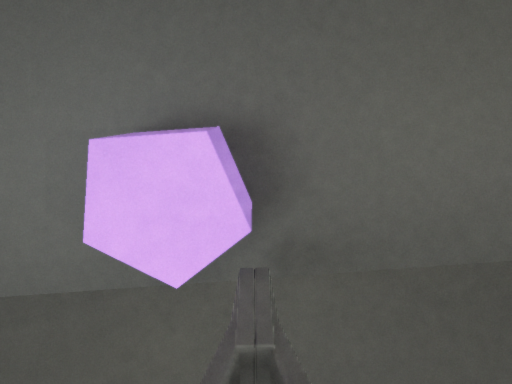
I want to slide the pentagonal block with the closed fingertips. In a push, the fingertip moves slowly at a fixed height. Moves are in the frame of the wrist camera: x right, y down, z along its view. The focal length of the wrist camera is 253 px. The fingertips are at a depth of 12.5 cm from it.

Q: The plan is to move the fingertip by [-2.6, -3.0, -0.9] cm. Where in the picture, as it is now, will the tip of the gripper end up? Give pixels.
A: [197, 228]

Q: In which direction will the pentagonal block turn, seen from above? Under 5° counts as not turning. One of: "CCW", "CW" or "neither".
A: neither

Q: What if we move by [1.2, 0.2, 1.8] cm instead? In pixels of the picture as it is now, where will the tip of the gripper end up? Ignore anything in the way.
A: [276, 277]

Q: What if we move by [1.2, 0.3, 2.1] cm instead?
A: [275, 276]

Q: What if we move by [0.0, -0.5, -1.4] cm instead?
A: [254, 285]

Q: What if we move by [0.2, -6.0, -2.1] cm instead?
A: [258, 159]
